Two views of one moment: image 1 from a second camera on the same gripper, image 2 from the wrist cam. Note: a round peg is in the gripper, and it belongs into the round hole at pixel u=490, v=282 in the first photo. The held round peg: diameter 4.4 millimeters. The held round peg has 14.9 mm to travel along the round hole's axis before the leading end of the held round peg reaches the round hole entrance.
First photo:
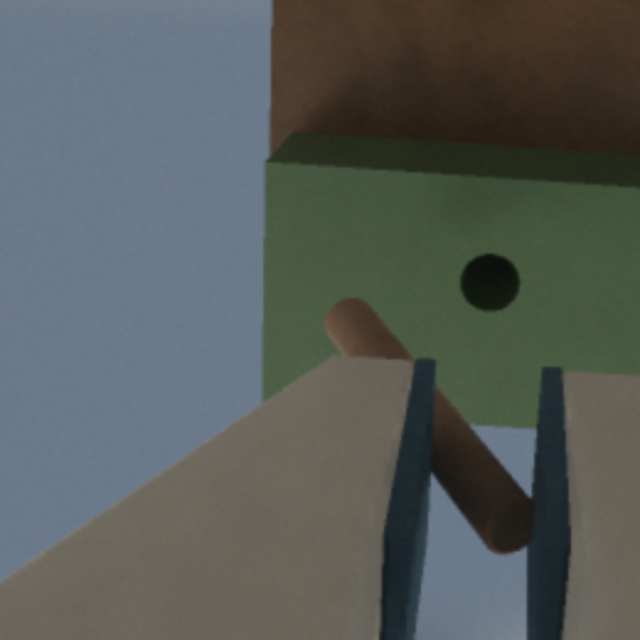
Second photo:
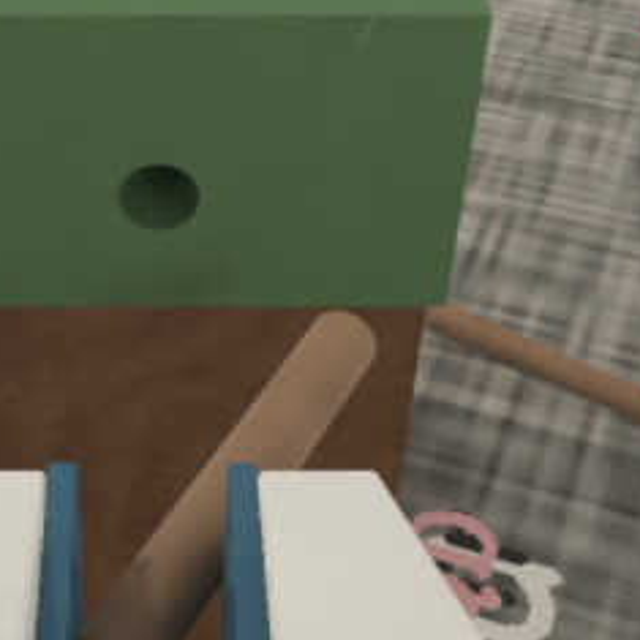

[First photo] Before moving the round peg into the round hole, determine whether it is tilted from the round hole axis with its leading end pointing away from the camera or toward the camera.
Toward
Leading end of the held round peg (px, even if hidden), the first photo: (347, 318)
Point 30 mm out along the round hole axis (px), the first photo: (481, 388)
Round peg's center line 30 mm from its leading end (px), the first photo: (492, 502)
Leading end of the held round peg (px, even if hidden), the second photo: (345, 337)
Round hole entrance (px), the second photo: (158, 197)
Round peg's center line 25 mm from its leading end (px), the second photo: (178, 571)
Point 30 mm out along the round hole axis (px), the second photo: (160, 512)
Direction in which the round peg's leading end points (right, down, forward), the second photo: [0.44, -0.46, 0.77]
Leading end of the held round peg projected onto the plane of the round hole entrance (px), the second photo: (325, 199)
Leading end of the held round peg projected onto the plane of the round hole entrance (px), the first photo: (366, 273)
